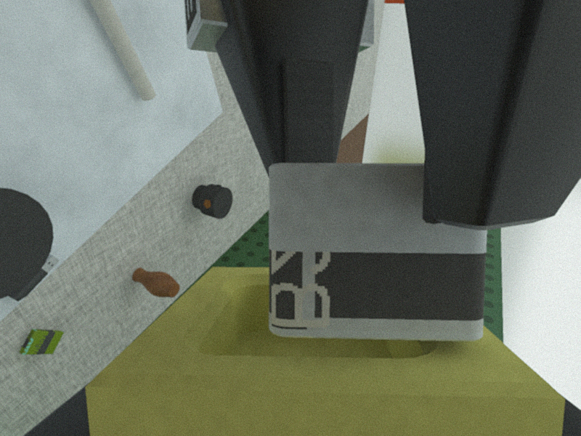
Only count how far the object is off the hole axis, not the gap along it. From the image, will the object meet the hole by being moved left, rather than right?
Yes

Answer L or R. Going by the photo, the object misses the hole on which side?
R

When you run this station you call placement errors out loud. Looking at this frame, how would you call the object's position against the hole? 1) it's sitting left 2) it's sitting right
2

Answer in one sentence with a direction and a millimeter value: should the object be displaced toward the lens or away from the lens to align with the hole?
It should be displaced 3 mm away from the lens.

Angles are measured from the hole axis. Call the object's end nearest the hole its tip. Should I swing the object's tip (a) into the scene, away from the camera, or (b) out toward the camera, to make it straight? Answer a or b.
a

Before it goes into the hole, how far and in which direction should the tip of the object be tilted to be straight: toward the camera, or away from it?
3.9° away from the camera
